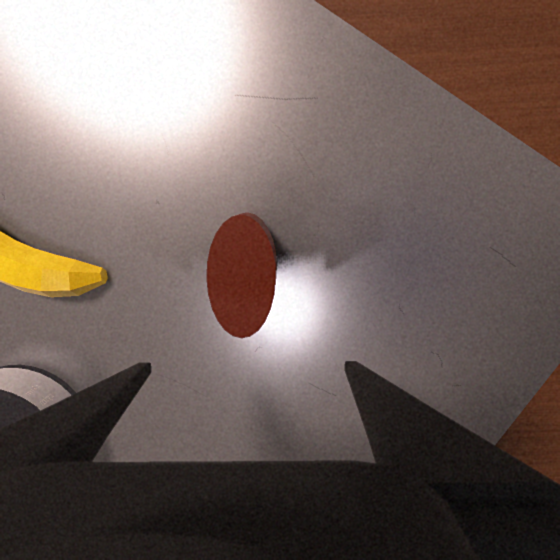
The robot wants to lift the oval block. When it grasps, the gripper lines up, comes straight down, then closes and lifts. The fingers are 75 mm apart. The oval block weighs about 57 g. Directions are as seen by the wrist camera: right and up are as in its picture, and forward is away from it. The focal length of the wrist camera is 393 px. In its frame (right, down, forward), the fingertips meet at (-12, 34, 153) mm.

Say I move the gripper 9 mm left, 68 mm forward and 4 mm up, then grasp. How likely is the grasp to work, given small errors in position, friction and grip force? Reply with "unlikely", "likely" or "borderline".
unlikely
